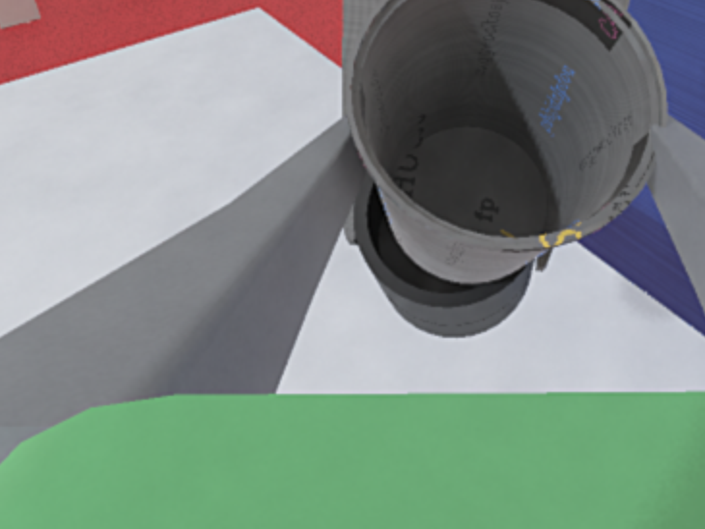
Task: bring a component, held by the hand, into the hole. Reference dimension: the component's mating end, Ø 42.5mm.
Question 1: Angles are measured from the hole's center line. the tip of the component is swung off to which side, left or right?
left

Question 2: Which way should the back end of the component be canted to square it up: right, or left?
It should be canted left.

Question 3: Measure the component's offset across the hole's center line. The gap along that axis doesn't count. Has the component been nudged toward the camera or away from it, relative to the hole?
Toward it
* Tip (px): (469,200)
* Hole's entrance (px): (447,210)
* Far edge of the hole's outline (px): (439,135)
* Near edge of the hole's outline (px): (457,292)
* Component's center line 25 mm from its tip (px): (480,168)
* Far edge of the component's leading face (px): (460,125)
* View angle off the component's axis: 18°
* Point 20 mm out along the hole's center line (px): (444,188)
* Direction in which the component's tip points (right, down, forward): [-0.10, 0.42, 0.90]
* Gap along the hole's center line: 12 mm
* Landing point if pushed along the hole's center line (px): (470,213)
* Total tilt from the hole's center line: 7°
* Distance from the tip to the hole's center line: 6 mm
